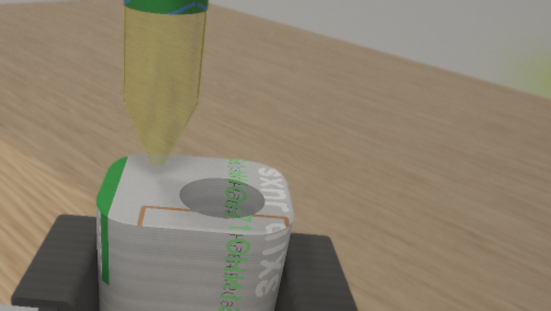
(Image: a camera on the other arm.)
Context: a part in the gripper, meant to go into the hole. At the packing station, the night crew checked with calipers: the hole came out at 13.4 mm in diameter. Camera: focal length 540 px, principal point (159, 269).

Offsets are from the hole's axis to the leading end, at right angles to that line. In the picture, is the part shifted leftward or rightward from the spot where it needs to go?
It's shifted leftward.

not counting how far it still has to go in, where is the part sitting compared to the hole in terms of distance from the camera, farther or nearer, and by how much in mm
farther, 5 mm

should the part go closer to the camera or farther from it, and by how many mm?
closer to the camera, 5 mm
